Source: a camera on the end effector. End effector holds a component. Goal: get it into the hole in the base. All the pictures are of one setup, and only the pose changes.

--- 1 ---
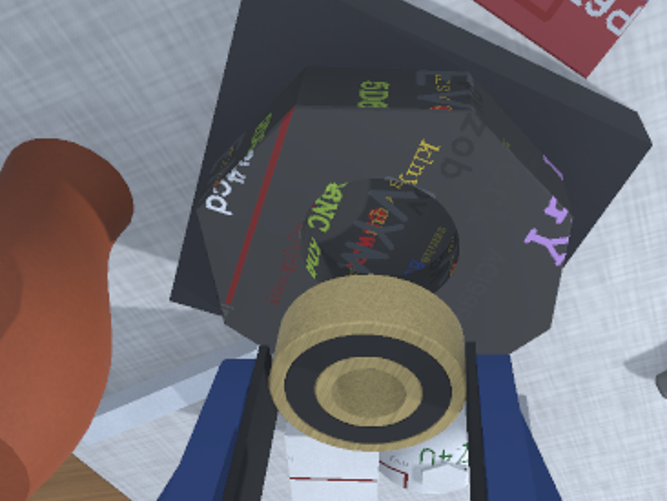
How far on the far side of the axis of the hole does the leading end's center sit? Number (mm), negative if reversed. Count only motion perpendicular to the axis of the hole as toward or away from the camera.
0.0
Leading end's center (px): (372, 346)
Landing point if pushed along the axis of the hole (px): (380, 248)
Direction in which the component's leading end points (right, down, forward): [-0.03, -0.70, 0.71]

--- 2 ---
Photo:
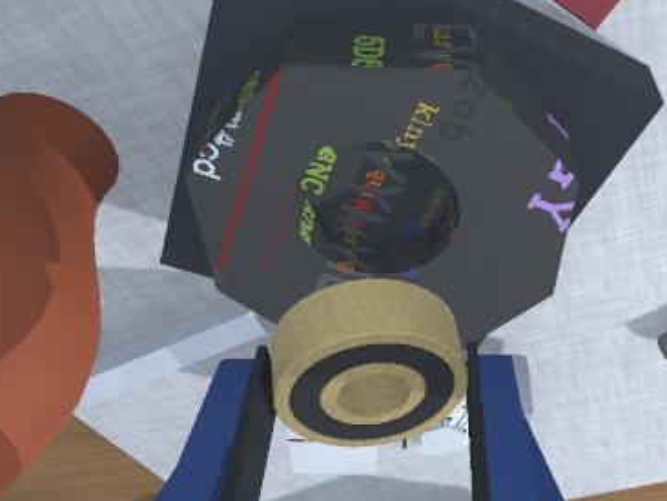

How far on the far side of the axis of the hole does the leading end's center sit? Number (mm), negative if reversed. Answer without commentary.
4.8
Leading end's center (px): (365, 344)
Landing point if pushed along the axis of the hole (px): (373, 235)
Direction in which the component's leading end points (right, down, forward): [-0.19, -0.77, 0.61]

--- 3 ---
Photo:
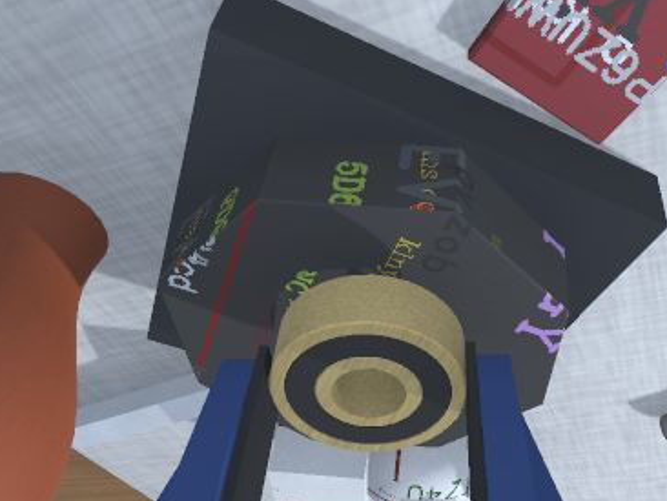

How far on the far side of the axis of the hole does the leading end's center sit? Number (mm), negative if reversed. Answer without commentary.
-5.3
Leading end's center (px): (372, 346)
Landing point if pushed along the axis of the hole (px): (377, 311)
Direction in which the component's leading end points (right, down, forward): [-0.03, -0.70, 0.71]

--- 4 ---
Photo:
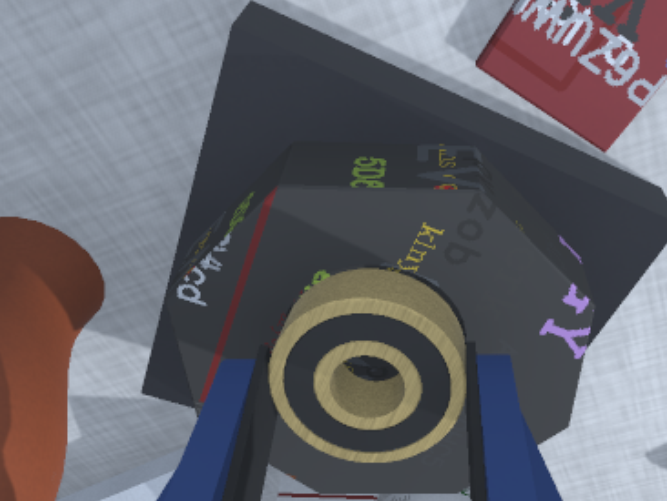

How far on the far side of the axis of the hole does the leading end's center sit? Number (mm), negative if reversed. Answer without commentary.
0.1
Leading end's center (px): (374, 352)
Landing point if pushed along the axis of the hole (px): (375, 341)
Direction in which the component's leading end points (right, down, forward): [0.00, -0.50, 0.86]

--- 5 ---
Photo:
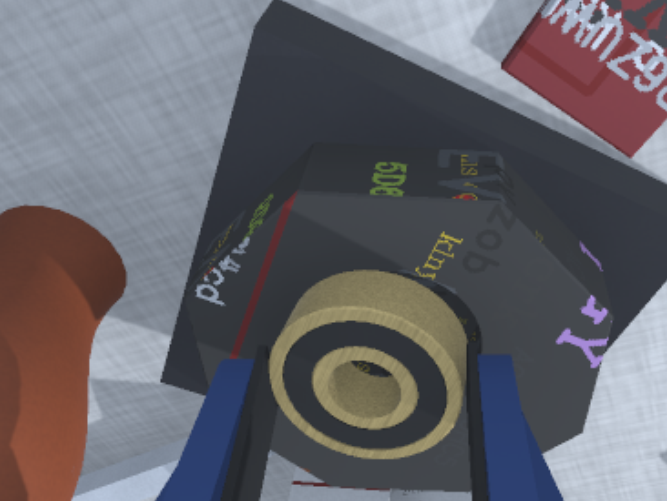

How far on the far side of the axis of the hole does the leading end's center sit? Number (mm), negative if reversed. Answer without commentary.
-0.6
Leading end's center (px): (378, 349)
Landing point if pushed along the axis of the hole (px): (379, 340)
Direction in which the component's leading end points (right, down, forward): [0.11, -0.59, 0.80]

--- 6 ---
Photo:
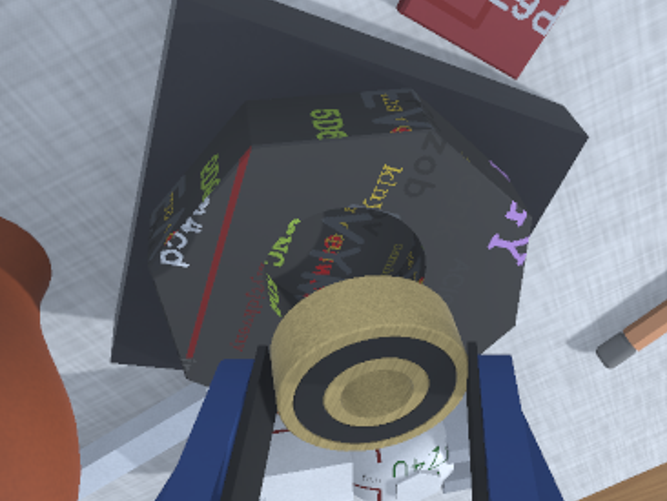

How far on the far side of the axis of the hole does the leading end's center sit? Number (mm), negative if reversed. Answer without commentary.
-2.6
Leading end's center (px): (365, 345)
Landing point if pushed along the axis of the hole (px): (343, 265)
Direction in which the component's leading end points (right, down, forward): [-0.27, -0.72, 0.64]

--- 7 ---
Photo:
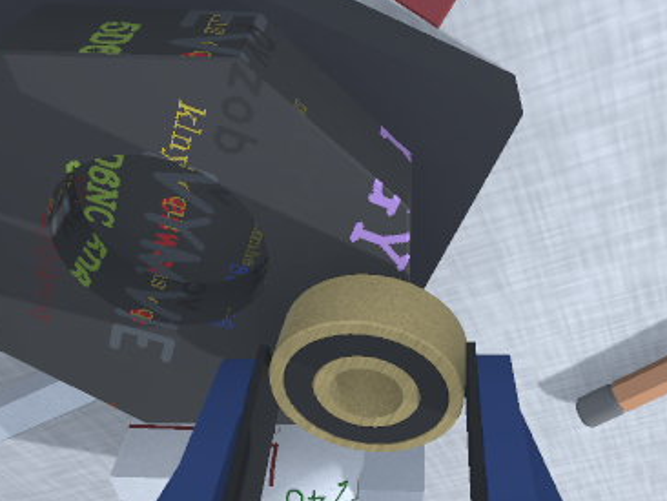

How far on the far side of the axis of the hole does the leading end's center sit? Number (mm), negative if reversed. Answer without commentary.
7.3
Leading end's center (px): (376, 346)
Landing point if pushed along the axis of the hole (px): (376, 337)
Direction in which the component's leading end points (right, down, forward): [0.07, -0.70, 0.71]

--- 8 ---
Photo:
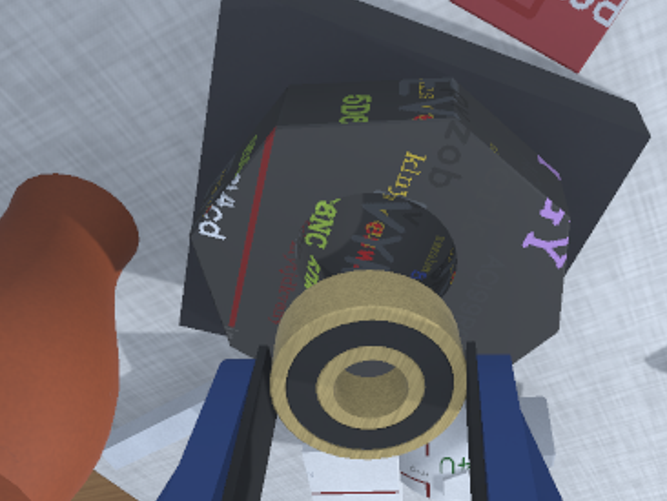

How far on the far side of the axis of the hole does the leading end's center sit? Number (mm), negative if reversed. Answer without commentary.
-0.1
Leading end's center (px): (369, 350)
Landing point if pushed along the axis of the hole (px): (376, 262)
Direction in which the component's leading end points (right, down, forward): [-0.13, -0.58, 0.81]
